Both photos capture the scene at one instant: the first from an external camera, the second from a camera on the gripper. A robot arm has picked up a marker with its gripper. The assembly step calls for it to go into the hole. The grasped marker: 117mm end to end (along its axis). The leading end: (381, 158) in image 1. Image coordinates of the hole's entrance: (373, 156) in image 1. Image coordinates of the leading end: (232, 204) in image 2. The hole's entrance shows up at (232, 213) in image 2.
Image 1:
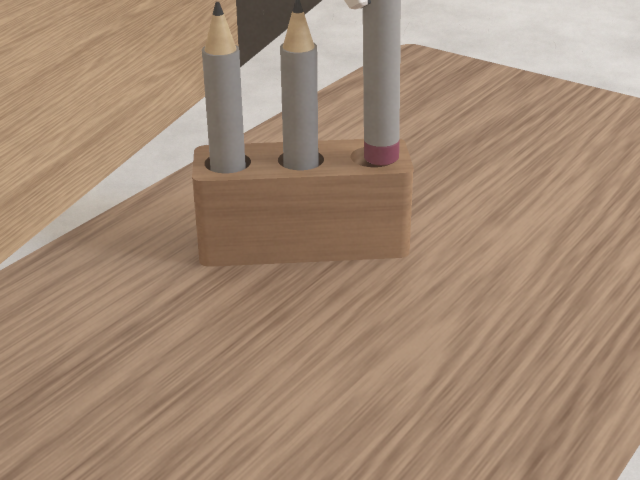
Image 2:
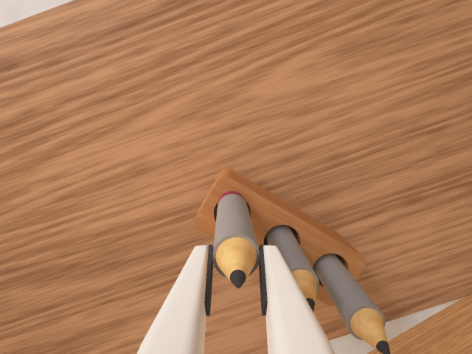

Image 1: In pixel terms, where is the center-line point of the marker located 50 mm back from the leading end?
(381, 71)
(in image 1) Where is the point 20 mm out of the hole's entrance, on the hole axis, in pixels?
(374, 123)
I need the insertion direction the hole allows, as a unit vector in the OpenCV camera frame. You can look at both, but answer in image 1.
[0.01, 0.85, 0.53]
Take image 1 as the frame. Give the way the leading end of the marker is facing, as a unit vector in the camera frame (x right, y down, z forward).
[0.03, 0.85, 0.53]
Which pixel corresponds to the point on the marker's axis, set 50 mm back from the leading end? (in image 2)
(233, 226)
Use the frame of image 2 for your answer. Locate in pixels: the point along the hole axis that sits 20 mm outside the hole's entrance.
(232, 221)
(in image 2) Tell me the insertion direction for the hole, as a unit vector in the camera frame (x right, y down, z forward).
[-0.01, -0.14, 0.99]
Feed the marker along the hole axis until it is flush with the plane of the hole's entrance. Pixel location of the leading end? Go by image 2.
(232, 203)
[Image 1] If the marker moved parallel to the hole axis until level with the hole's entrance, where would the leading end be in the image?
(381, 161)
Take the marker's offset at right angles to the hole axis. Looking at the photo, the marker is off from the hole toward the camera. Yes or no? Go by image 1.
Yes
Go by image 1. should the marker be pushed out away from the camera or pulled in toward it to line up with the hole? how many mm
pushed out away from the camera, 5.1 mm
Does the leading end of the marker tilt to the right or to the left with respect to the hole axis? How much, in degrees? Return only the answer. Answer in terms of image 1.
right, 1°
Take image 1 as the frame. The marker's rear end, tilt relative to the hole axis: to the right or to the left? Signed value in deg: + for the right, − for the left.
-1
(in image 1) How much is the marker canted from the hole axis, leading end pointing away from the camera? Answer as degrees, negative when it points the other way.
0
